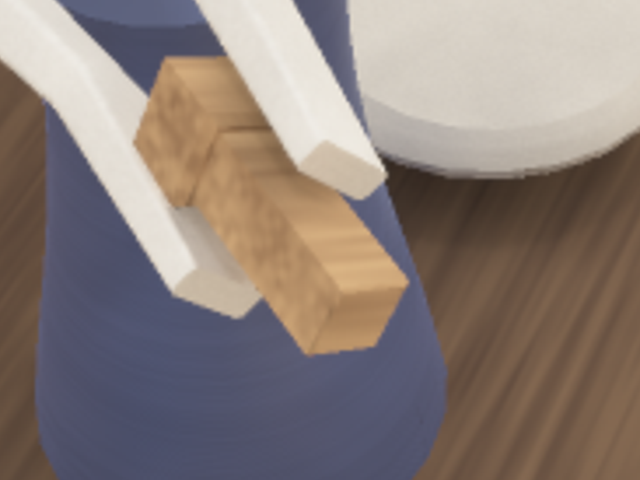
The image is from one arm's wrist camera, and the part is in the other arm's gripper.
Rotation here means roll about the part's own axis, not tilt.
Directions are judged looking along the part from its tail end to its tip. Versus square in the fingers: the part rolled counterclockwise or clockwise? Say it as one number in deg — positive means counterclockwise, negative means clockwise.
-23
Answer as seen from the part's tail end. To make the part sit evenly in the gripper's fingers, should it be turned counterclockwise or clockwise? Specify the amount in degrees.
counterclockwise, 23°
